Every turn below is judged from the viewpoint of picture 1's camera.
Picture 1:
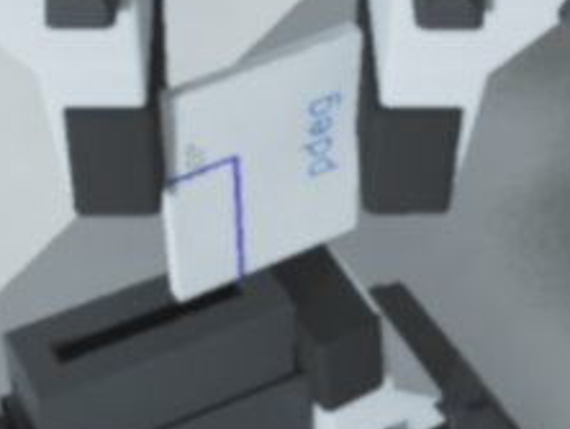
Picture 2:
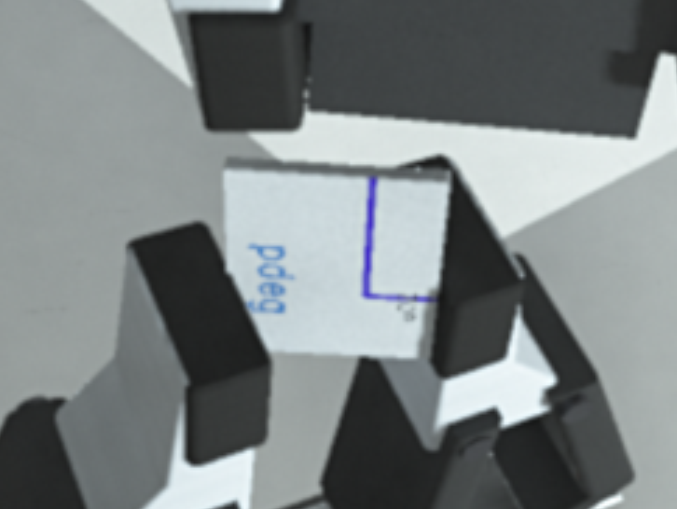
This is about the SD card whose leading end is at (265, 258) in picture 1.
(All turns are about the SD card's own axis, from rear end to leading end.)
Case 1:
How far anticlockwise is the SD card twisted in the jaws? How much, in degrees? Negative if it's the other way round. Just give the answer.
27

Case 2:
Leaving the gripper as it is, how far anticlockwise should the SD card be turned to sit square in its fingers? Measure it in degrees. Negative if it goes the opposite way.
-27

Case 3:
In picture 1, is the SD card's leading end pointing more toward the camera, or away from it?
away
